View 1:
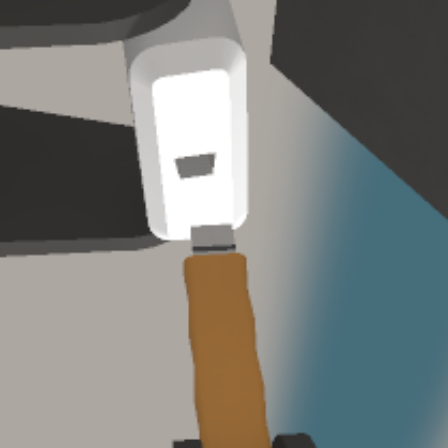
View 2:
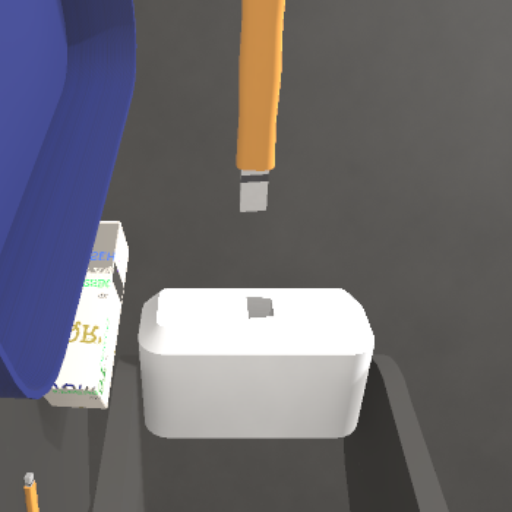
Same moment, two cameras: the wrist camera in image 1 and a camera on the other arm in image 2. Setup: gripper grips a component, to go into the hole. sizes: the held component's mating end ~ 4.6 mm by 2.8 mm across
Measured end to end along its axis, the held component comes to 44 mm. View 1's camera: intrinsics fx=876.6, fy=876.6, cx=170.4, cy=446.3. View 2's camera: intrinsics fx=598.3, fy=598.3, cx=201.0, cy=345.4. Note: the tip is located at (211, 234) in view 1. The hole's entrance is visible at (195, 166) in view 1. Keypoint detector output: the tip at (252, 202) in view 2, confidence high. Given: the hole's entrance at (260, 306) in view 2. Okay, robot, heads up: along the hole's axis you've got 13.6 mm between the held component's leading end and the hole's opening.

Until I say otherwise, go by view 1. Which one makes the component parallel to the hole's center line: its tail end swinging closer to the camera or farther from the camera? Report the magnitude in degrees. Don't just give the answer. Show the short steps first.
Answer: Tip at (211, 234)
20 mm back along its center line: (226, 374)
If it were straight, that would be at (240, 374)
The difference has a component of 2.3 px closer to the camera
At about 6.19 px/mm, that's 2.3 / 6.19 = 0.4 mm
Its tail end leans asin(0.4 / 20) = 1° that way, so its tip points farther from the camera
So: Farther, 1°
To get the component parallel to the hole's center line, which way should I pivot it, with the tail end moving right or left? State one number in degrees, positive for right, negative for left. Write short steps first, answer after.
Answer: Tip at (211, 234)
20 mm back along its center line: (226, 374)
If it were straight, that would be at (240, 374)
The difference has a component of 13.2 px left
At about 10.21 px/mm, that's 13.2 / 10.21 = 1.3 mm
Its tail end leans asin(1.3 / 20) = 4° that way, so its tip points right
So: +4
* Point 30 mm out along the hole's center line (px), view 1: (235, 356)
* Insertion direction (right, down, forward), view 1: [-0.12, -0.83, 0.55]
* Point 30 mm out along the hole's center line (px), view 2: (279, 34)
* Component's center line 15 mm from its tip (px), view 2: (260, 54)
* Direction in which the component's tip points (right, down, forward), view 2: [0.01, 0.76, 0.65]
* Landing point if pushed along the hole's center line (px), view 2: (247, 307)
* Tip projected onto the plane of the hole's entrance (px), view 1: (194, 155)
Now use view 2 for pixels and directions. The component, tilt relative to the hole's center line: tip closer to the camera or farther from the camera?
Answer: Farther
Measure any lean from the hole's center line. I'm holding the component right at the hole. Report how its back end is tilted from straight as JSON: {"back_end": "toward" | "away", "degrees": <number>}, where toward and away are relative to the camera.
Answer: {"back_end": "toward", "degrees": 4}
